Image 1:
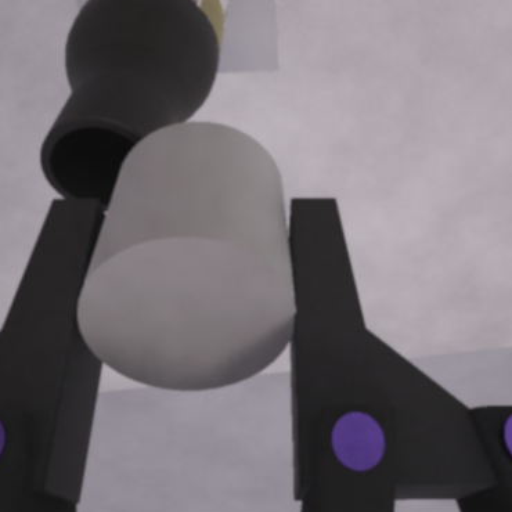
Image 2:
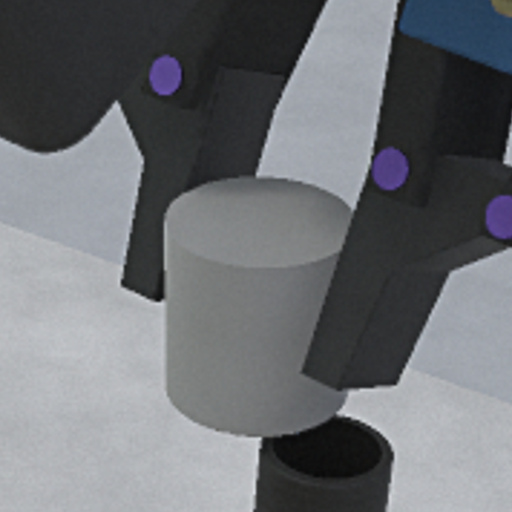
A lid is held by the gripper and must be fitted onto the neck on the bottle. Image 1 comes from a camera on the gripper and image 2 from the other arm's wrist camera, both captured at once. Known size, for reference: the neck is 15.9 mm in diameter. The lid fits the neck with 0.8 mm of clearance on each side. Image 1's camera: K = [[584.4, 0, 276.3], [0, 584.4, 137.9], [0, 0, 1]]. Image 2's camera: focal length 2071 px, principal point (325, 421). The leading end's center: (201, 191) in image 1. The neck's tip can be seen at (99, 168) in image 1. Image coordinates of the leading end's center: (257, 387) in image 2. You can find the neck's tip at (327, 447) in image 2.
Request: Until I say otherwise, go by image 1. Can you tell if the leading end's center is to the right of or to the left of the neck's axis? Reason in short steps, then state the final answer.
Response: Leading end at (201, 191), neck at (99, 168)
Gap along the axis ≈ 0.8 mm
Pushed straight on, it lands at (201, 188)
Its miss has a component of 104.1 px to the right
Scale that way ≈ 7.47 px/mm
Offset = 104.1 / 7.47 = 13.9 mm
Answer: right
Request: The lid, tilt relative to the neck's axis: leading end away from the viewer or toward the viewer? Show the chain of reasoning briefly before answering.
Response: If it were straight, the lid would be seen about 39° from end-on
It's seen about 36° from end-on
Its rear end leans 39 - 36 = 3° toward the viewer, so its leading end points away from the viewer
Answer: away
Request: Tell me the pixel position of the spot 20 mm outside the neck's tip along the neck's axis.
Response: (54, 279)
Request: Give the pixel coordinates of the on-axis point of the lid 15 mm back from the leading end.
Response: (193, 267)
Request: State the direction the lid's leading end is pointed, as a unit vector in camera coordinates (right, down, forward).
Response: [-0.05, -0.50, 0.86]
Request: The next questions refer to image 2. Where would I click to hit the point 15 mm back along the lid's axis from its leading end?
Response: (259, 280)
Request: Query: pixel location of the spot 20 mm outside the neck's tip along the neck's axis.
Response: (344, 300)
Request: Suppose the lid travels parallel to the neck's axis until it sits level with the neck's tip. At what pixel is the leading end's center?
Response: (256, 392)
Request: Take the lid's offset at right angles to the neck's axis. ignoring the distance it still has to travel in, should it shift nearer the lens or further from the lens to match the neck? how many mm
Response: nearer the lens, 10.6 mm
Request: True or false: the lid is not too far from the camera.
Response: False
